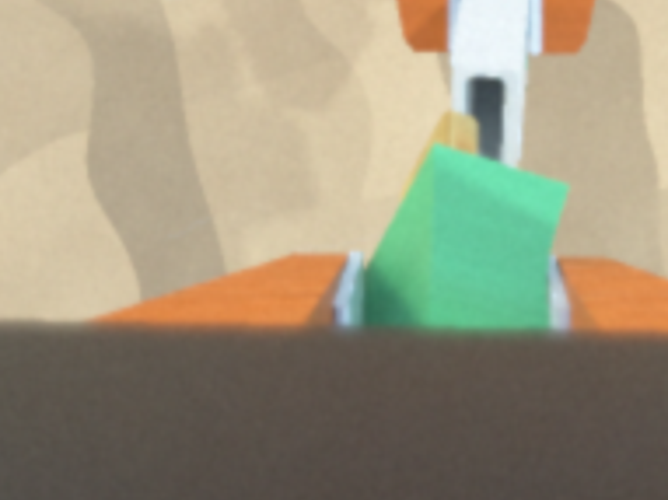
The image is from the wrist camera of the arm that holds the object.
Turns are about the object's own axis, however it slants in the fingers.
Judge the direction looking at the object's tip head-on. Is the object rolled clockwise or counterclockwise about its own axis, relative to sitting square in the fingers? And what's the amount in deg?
counterclockwise, 21.8°
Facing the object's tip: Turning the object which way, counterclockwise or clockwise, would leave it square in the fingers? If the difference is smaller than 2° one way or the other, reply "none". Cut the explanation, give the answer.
clockwise
